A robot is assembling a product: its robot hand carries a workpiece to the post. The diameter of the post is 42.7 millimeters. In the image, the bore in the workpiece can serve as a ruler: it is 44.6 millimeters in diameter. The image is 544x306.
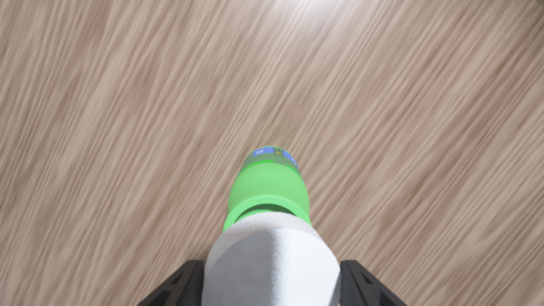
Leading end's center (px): (268, 270)
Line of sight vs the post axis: 30°
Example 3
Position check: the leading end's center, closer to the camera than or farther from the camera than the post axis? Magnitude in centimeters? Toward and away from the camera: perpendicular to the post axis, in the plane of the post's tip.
Farther, 0.04 cm
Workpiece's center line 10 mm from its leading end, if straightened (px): (267, 288)
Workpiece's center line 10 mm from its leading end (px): (272, 287)
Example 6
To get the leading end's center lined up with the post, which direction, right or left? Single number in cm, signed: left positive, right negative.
+0.05
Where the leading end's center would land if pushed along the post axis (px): (268, 239)
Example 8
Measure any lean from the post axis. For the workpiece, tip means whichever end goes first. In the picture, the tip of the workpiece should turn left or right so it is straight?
right
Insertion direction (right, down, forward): [0.00, -0.20, 0.98]
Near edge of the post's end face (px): (268, 197)
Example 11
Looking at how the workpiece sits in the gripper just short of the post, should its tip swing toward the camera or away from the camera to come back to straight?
Its tip should swing 2° toward the camera.
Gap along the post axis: 2.23 cm
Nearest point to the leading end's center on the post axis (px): (266, 269)
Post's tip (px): (267, 238)
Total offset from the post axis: 0.06 cm
